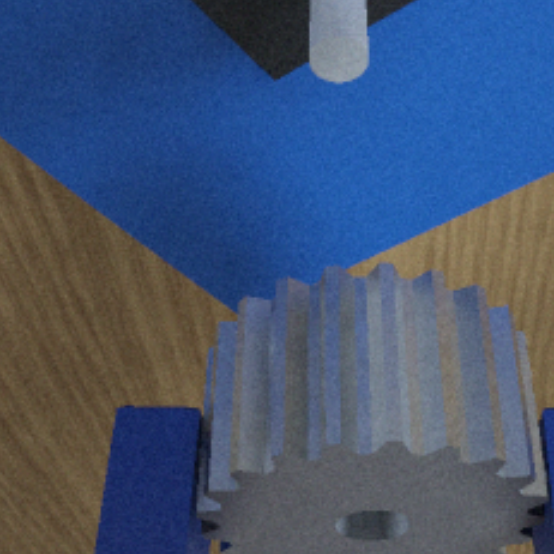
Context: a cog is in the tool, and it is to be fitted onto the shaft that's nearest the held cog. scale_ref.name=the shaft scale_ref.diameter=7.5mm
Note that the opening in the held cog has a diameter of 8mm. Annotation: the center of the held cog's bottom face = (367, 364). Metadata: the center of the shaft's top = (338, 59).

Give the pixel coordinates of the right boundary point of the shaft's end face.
(368, 59)

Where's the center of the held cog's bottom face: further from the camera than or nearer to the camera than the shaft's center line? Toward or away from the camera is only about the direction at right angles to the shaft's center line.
Further

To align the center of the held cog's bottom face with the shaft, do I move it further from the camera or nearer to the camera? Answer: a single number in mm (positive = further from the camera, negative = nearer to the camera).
-18.0

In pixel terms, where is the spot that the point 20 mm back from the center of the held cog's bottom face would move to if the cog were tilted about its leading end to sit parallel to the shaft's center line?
(373, 520)

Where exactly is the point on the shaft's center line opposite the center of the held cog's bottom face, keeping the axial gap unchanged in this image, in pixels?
(341, 267)

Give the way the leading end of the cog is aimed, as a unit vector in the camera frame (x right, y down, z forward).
[-0.03, -0.77, 0.64]

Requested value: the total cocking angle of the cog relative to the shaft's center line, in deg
0°
